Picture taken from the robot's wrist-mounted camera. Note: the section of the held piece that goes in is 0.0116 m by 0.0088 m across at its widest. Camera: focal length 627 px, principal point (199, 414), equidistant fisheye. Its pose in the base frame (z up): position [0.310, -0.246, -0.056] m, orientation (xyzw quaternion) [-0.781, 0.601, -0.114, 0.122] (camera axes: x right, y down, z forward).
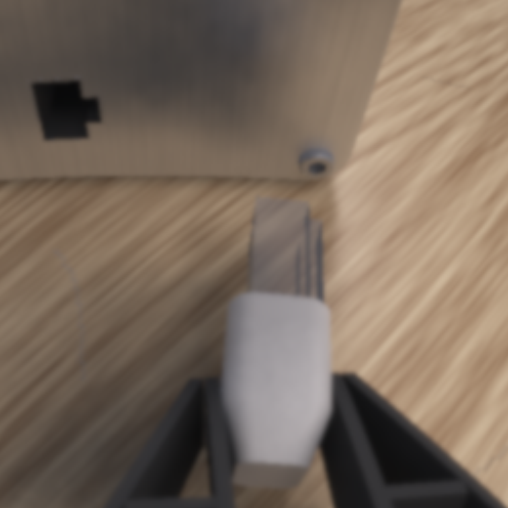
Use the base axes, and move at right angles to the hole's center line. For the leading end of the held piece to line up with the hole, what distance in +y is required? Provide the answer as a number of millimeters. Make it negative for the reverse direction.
29

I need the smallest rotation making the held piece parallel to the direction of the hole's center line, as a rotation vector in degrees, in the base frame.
[1, -2, 5]

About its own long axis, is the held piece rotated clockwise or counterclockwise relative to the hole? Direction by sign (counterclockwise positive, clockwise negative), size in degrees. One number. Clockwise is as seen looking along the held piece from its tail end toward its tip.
1.4

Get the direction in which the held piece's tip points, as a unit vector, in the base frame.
[0.98, 0.17, -0.04]

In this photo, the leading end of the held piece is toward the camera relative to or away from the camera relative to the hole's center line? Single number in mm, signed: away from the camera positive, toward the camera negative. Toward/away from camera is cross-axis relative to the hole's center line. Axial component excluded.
2

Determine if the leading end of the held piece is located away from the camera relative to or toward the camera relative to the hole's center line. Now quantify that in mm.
Away, 2 mm

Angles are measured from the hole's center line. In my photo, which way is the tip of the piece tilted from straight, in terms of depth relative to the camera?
Away from the camera

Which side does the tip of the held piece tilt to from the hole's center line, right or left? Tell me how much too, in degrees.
Right, 4.9 deg

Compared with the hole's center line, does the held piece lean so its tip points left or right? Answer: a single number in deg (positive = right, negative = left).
4.9

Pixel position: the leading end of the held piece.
(277, 226)

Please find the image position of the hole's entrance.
(61, 111)

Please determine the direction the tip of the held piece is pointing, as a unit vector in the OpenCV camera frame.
[0.08, -0.93, 0.36]

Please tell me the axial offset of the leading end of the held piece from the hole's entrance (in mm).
18 mm

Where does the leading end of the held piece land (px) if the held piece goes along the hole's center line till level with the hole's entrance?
(268, 129)

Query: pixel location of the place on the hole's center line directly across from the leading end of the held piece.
(44, 209)

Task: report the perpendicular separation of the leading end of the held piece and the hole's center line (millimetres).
30 mm
